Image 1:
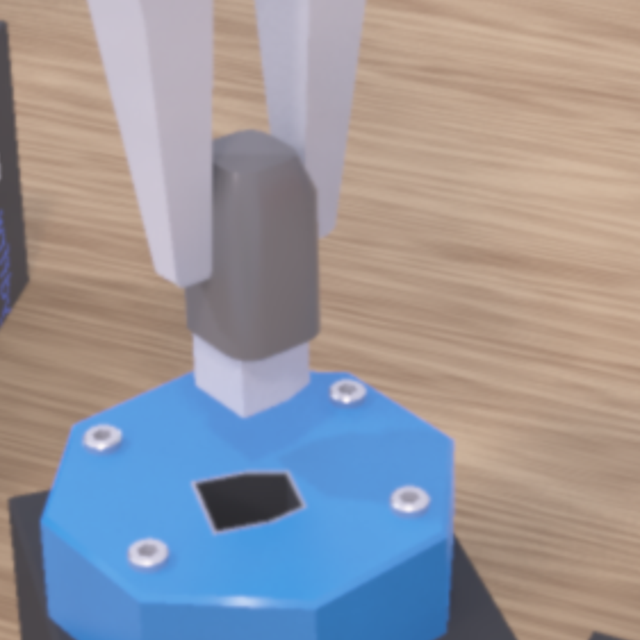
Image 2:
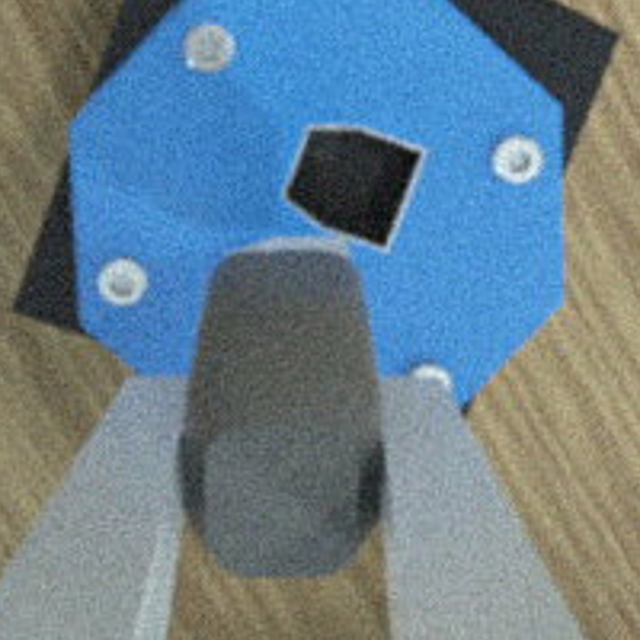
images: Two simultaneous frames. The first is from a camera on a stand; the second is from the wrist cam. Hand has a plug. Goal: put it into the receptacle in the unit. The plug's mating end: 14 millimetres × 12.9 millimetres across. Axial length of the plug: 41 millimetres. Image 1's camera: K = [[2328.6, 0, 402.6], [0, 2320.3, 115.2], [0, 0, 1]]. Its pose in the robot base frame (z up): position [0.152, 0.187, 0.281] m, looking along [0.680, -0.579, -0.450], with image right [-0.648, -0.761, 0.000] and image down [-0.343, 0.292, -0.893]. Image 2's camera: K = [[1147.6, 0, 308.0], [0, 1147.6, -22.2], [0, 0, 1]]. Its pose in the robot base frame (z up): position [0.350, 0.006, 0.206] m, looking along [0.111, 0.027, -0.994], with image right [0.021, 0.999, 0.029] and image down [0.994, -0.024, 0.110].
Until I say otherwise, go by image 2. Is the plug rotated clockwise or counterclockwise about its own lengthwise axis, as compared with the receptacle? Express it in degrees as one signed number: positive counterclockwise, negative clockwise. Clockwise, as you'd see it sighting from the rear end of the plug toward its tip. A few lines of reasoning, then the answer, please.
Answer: Across its tip, its midline runs from (225, 290) to (346, 289)
Matched to the receptacle, that would run from (229, 270) to (342, 309)
So it's rolled about 20° counterclockwise
So: 20

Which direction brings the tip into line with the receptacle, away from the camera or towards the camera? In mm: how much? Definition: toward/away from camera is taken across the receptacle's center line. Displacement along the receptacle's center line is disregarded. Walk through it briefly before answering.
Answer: Image 2: tip at (286, 290), receptacle at (350, 181)
Image 1: tip at (256, 387), receptacle at (250, 498)
Let g be the gap along the axis, d the offset away from image 2's camera, and s the offset to the right in image 2
s ≈ -9.3 mm
In image 2 it looks 10.4 mm out along the axis: 0.29 g + 0.95 d + 0.11 s = 10.4
In image 1 it looks 17.2 mm out along the axis: 0.81 g + 0.44 d - 0.39 s = 17.2
Solving: g = 12.3 mm, d = 8.3 mm
So: towards, 8.3 mm
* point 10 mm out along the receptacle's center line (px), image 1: (248, 444)
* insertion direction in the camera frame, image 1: [0.00, 0.89, 0.45]
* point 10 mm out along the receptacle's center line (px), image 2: (356, 206)
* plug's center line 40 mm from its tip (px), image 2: (282, 494)
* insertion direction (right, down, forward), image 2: [-0.03, -0.11, 0.99]
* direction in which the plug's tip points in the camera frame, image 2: [-0.01, -0.15, 0.99]
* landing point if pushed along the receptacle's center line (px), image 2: (285, 253)
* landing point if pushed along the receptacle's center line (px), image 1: (258, 452)
